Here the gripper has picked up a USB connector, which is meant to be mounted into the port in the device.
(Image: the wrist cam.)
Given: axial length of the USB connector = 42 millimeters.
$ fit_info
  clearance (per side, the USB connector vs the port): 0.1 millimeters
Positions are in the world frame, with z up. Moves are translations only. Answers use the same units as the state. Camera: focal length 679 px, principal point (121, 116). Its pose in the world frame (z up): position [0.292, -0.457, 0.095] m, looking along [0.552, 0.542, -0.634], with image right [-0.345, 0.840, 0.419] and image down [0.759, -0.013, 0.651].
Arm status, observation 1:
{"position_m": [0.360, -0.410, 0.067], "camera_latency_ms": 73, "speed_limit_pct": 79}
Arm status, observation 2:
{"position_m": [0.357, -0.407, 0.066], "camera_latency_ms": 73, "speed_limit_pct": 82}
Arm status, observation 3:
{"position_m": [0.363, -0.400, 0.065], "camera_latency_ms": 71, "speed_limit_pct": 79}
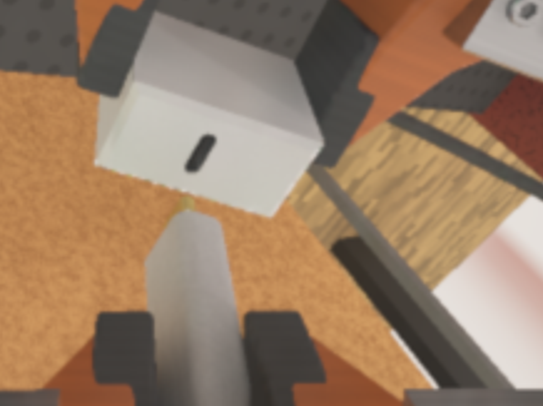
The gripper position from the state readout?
[0.363, -0.400, 0.065]

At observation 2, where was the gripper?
[0.357, -0.407, 0.066]

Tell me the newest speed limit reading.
79%

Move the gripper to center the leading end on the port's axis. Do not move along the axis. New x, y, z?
[0.352, -0.401, 0.065]

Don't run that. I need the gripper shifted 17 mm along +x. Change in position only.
[0.017, 0.000, 0.000]
